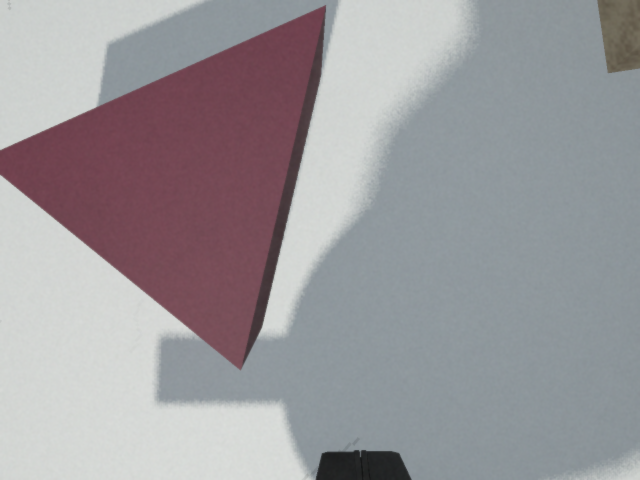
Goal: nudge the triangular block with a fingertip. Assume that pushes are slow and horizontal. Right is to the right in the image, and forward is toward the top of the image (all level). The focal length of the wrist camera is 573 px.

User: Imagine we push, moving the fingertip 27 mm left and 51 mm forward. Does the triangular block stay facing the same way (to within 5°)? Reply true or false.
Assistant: false
